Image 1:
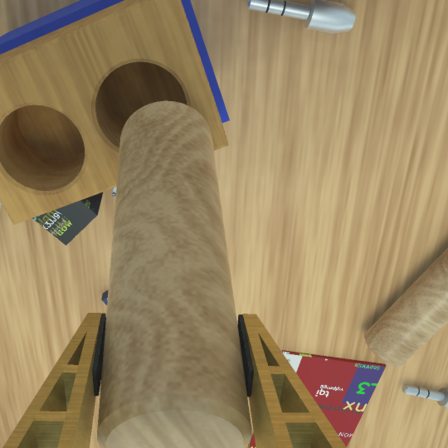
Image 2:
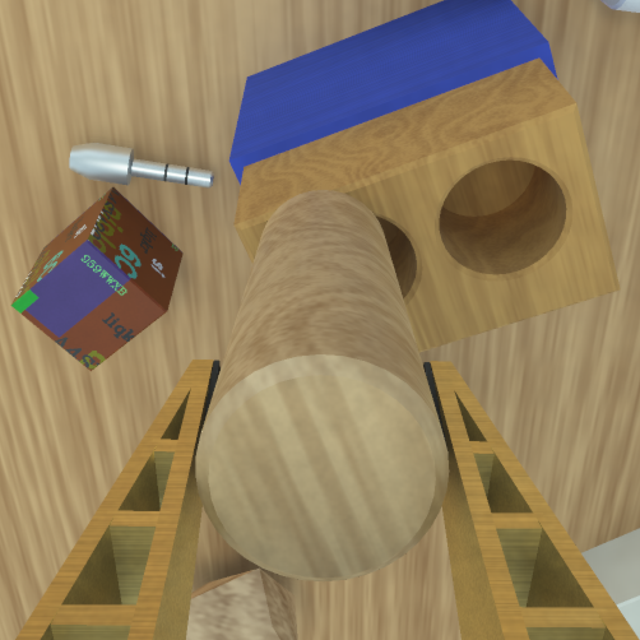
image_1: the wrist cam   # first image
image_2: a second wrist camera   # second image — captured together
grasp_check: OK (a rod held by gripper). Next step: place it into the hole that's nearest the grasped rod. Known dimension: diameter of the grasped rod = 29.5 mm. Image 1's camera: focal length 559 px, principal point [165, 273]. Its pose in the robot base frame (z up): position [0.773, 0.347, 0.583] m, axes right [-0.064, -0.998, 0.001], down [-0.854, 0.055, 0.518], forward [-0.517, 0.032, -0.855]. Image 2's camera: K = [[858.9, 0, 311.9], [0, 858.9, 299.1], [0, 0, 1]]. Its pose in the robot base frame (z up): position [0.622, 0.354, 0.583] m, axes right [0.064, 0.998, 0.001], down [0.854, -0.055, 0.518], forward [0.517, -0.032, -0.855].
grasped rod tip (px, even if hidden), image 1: [166, 140]
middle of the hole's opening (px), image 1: [141, 111]
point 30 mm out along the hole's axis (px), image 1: [137, 140]
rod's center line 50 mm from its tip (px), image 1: [169, 243]
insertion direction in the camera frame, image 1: [0.00, -0.52, 0.86]
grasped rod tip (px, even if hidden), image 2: [323, 251]
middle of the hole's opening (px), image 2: [355, 271]
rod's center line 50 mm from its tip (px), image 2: [322, 319]
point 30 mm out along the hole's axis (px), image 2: [362, 340]
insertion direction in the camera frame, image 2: [0.00, -0.52, 0.86]
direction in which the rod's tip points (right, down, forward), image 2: [0.01, -0.30, 0.95]
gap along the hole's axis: 4.9 mm
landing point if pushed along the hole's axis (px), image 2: [322, 241]
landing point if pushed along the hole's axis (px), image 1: [166, 135]
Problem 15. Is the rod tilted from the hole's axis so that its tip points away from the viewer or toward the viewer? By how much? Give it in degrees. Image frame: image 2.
away, 14 degrees
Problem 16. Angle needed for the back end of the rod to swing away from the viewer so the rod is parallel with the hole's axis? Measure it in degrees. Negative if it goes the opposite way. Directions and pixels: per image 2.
+14
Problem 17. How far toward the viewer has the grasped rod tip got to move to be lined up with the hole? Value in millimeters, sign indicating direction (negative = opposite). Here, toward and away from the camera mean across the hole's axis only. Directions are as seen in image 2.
-8.7
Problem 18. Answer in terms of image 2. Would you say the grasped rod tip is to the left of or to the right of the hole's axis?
left
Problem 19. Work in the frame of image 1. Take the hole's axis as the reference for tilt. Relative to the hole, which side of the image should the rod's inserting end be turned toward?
Right
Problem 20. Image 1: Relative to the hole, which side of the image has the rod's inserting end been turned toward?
Left
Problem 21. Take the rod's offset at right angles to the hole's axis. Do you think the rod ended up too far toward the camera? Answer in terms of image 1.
No
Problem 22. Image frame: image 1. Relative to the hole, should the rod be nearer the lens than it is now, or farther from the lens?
Nearer
